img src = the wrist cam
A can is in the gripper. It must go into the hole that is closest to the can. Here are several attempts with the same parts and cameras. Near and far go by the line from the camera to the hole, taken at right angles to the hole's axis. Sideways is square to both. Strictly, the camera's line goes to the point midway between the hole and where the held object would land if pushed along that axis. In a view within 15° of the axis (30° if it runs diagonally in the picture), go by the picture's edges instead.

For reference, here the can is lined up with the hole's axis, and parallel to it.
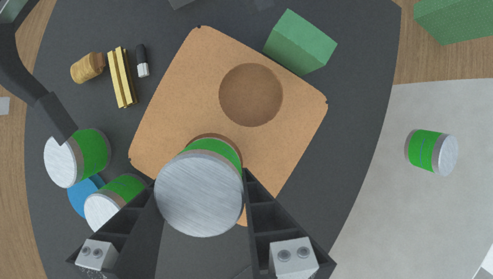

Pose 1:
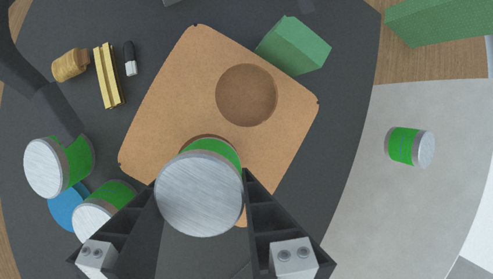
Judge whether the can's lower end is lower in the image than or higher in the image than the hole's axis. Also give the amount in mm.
0 mm
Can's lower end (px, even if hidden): (210, 167)
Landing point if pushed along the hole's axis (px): (210, 165)
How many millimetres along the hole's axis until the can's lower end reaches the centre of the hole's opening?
Unclear from nearly end-on: probably 0 to 9 mm. A side view would settle it.

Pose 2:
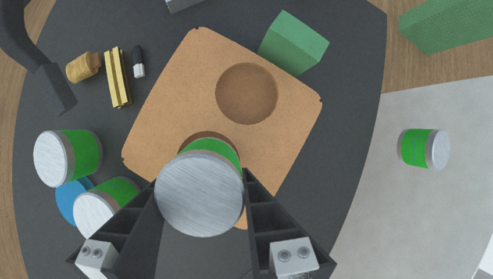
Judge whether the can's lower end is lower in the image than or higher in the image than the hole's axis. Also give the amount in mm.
Lower, 3 mm
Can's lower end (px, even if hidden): (209, 166)
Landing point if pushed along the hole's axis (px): (209, 166)
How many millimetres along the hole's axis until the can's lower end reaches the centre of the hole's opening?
Unclear from nearly end-on: probably 0 to 9 mm. A side view would settle it.

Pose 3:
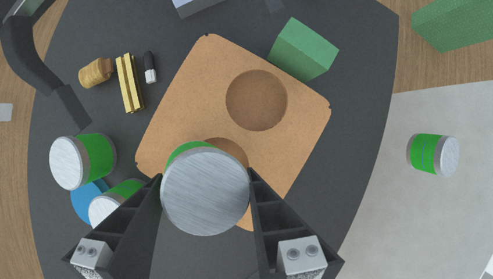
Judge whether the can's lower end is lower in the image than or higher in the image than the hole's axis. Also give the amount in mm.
Higher, 1 mm
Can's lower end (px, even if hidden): (195, 170)
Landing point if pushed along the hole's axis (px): (198, 167)
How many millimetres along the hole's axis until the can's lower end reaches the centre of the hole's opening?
Unclear from nearly end-on: probably 0 to 18 mm. A side view would settle it.

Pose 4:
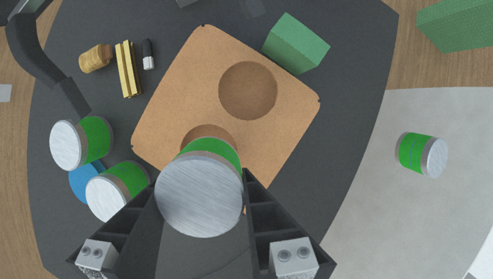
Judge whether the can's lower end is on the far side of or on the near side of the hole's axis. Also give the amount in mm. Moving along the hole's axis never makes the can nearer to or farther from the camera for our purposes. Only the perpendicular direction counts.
Far side, 3 mm
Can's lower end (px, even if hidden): (209, 165)
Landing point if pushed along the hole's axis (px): (212, 158)
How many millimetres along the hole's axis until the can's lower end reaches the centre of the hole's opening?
Unclear from nearly end-on: probably 8 to 32 mm. A side view would settle it.

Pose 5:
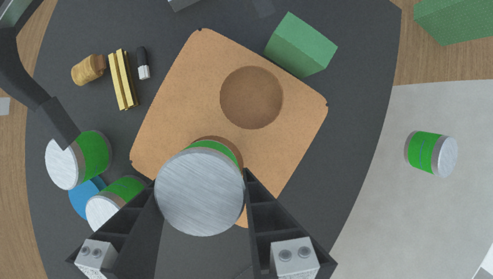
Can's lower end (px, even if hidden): (207, 169)
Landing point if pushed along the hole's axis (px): (209, 166)
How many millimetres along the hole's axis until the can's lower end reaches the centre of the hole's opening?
Unclear at this size: probably 0 to 16 mm. A closer look would help.
